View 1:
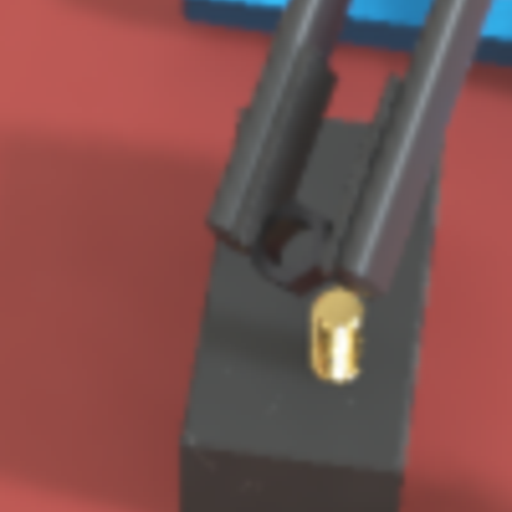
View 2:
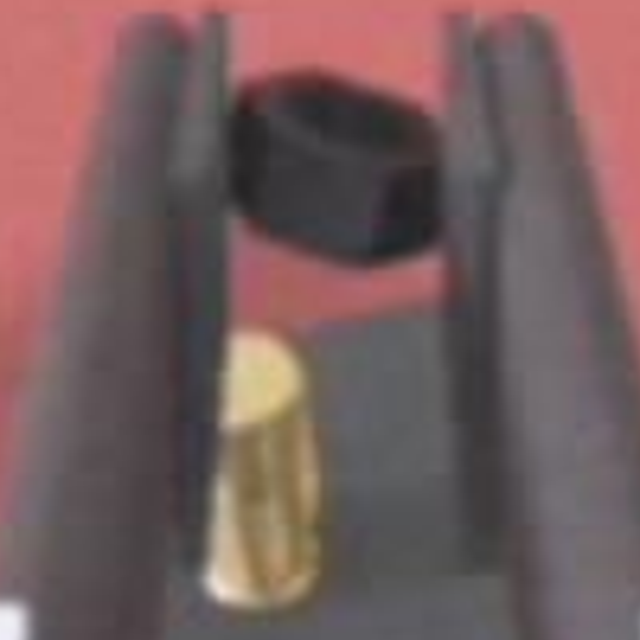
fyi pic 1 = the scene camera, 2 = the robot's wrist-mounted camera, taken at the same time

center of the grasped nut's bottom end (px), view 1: (305, 256)
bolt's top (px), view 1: (338, 308)
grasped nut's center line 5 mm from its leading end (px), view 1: (288, 242)
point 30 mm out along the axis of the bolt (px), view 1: (346, 167)
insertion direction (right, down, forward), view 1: [-0.03, 0.64, 0.77]
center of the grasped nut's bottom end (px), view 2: (321, 218)
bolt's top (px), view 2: (241, 378)
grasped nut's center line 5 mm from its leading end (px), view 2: (349, 119)
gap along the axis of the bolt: 9.6 mm
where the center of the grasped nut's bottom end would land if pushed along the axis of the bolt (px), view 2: (334, 365)
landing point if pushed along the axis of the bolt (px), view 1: (303, 299)

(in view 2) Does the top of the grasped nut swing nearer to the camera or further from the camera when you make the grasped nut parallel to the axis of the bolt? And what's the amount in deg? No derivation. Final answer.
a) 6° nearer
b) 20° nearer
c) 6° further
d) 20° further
b

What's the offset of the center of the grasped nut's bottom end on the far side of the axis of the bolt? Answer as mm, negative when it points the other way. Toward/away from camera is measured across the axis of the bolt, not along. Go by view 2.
0.2

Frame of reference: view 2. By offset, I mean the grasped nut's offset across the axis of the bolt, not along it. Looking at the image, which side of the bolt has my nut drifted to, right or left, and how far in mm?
Right, 4.5 mm

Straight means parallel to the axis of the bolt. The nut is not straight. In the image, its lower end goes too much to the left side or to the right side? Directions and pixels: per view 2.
left

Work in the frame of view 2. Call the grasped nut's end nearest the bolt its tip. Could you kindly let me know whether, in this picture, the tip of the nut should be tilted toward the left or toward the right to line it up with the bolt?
The tip should be tilted toward the right.

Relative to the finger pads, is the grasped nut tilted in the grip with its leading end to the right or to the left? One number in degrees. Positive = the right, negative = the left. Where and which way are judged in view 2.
-15
